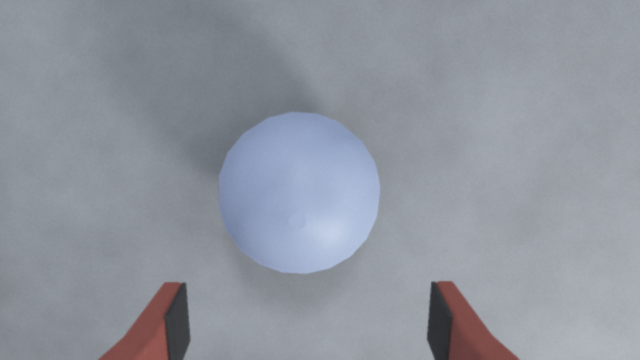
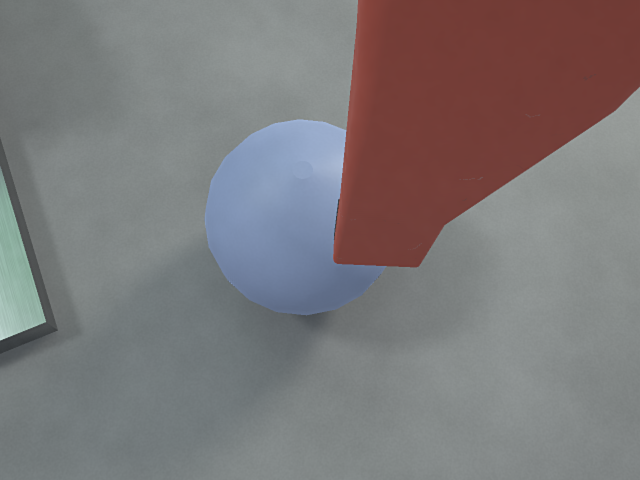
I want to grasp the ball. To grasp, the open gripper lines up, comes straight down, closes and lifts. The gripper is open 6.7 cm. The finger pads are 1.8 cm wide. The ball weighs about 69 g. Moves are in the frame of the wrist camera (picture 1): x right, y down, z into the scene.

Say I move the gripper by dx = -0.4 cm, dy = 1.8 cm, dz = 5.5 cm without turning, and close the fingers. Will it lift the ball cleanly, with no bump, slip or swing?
No
